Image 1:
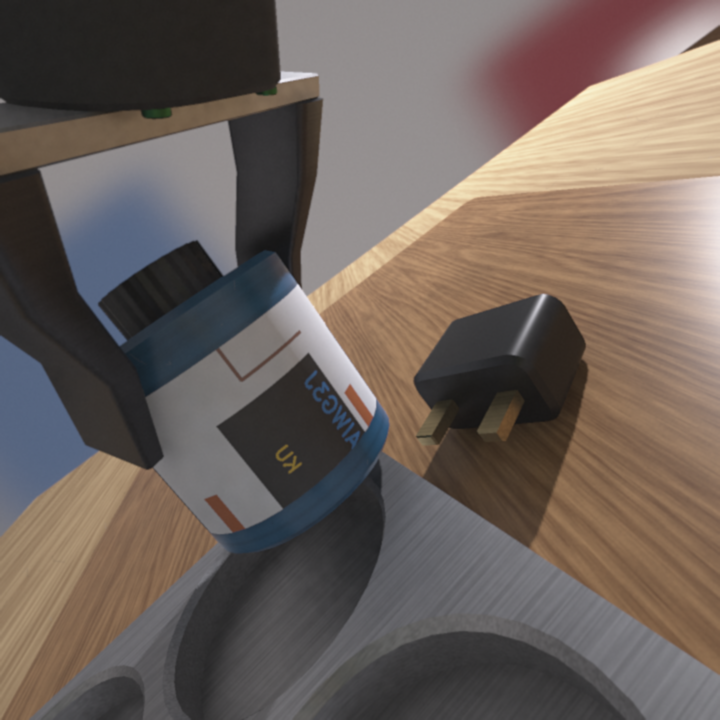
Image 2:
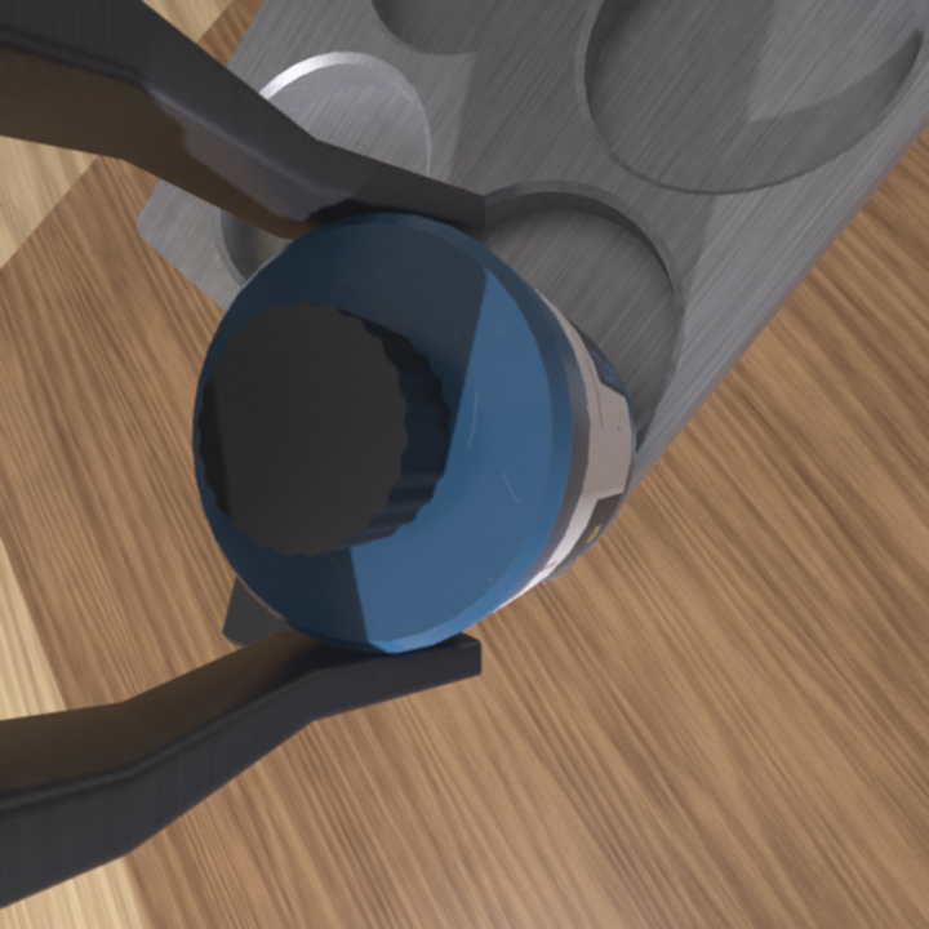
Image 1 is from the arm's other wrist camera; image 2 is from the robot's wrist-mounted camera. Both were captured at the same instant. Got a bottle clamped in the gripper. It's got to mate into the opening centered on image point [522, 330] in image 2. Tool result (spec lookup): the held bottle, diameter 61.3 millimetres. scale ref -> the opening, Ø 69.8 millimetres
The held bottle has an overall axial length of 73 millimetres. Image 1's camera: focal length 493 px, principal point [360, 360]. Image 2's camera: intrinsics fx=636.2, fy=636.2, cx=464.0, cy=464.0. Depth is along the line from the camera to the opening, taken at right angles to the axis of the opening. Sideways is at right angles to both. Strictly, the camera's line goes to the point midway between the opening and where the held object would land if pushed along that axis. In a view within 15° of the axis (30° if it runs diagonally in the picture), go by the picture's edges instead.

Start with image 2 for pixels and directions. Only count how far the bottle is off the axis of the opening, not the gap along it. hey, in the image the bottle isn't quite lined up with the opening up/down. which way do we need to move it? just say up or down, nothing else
up

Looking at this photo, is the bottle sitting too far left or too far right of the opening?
It's sitting too far left.

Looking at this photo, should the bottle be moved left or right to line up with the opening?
It should be moved right.

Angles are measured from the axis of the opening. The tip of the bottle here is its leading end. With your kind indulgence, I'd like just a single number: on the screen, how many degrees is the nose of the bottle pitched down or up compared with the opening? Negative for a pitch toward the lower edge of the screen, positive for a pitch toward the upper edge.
+5°

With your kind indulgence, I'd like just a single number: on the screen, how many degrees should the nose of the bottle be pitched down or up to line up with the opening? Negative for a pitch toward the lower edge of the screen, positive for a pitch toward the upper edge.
-5°

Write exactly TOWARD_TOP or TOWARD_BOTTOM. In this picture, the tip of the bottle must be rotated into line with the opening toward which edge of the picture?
TOWARD_BOTTOM
